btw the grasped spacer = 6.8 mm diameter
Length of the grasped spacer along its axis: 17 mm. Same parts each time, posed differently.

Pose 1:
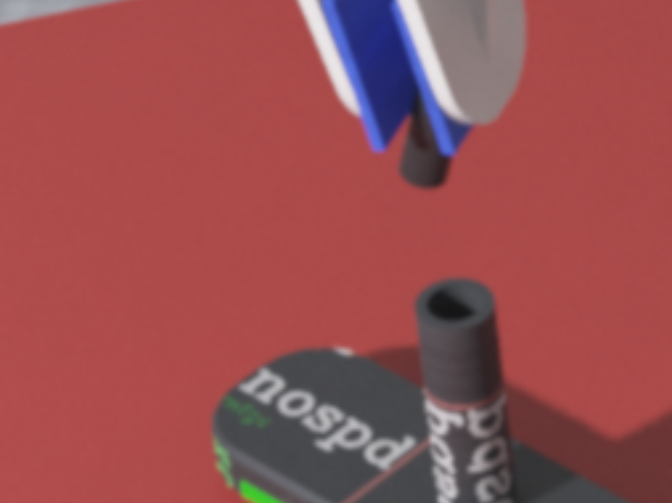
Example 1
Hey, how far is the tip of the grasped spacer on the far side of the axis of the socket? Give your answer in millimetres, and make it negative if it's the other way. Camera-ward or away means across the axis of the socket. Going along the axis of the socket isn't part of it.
-4

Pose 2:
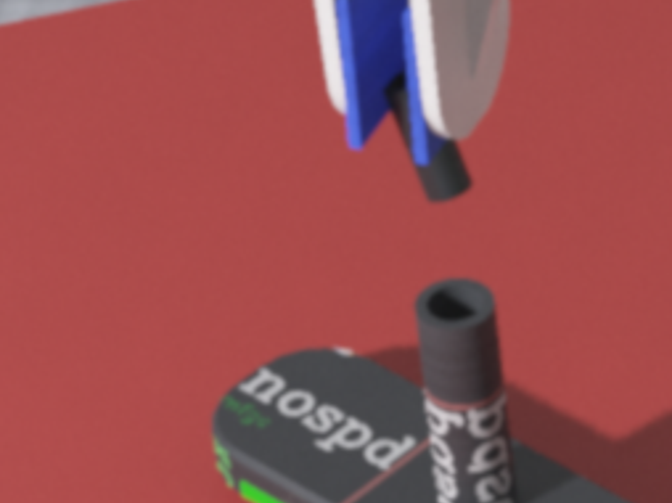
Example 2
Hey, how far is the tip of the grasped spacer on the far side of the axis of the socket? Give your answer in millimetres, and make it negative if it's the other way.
+3

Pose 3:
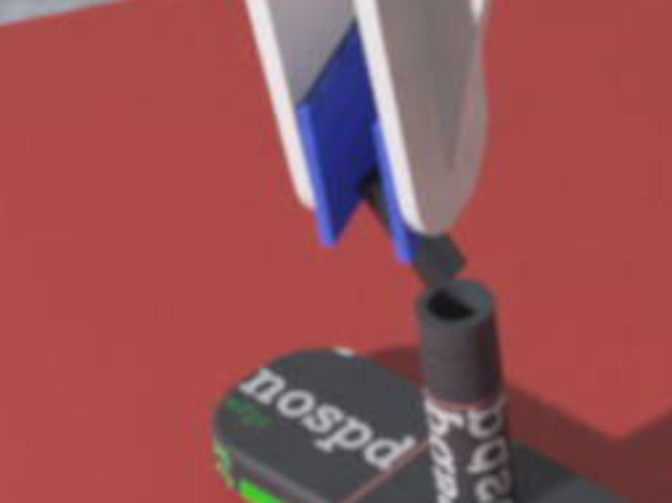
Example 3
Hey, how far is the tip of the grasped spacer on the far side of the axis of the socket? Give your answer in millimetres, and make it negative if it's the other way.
-8

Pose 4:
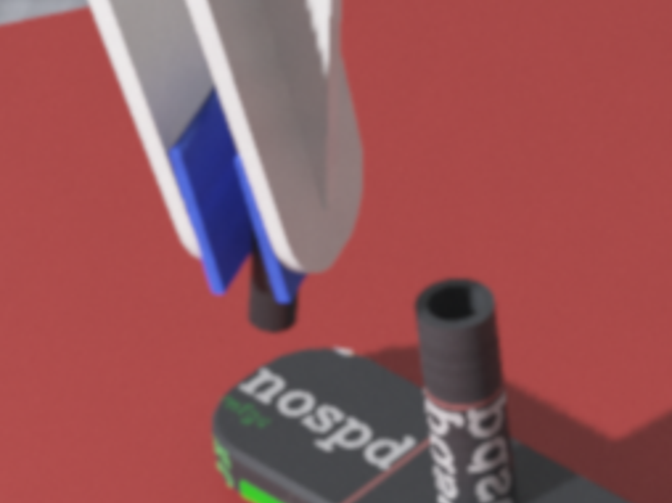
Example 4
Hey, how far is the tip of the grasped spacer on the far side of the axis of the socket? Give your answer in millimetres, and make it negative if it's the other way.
-8

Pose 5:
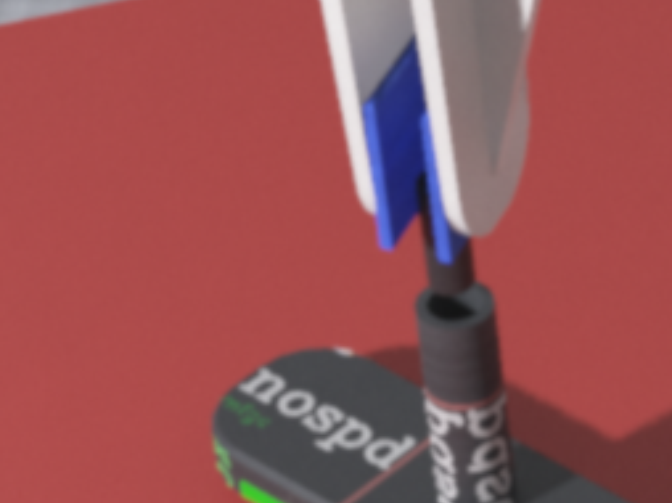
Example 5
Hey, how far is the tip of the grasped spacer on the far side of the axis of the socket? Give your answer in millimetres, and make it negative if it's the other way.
0
